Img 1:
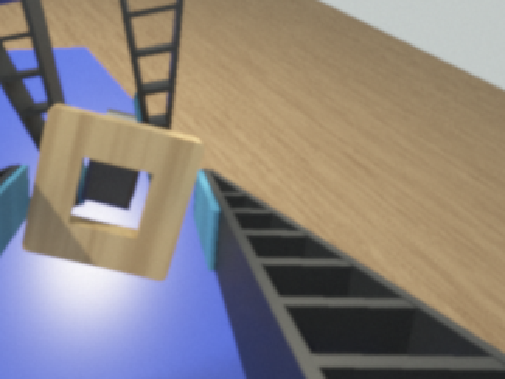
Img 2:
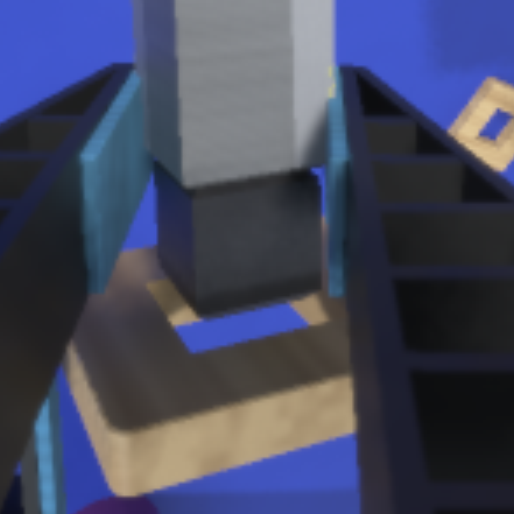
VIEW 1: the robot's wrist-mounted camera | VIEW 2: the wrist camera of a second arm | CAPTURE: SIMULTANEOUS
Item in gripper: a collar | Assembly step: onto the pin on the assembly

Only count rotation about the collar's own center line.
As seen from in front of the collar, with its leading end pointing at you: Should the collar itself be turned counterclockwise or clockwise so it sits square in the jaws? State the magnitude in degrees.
Clockwise, 13 degrees
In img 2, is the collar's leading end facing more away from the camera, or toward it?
Toward
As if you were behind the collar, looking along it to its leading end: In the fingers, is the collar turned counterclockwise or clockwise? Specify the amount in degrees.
Clockwise, 13 degrees
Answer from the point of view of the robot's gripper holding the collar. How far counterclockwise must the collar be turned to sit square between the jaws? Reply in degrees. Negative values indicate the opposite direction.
+13
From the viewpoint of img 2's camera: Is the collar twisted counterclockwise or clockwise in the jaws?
Counterclockwise
